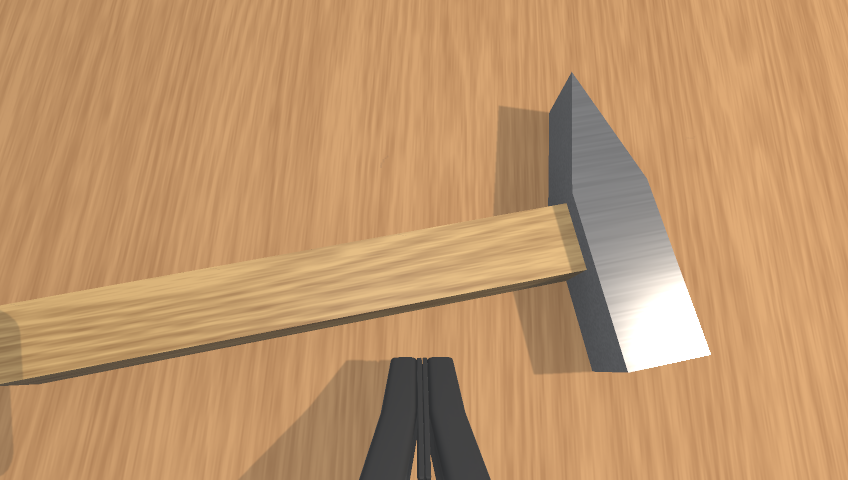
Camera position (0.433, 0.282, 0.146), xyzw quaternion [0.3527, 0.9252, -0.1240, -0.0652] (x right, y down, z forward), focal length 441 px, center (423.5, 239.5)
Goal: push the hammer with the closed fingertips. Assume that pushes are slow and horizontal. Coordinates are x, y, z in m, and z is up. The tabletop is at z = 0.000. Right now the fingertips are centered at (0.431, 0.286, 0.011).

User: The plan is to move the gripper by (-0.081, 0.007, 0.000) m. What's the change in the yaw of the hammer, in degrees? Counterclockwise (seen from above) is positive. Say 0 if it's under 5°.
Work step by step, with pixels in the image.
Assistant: The push goes from (421, 374) to (621, 218).
In the image, it goes mostly right.
The center of mass is at (575, 249).
The push's line passes through the center of mass.
Pushing right, through the center of mass, slides it with almost no turn.
Answer: 0
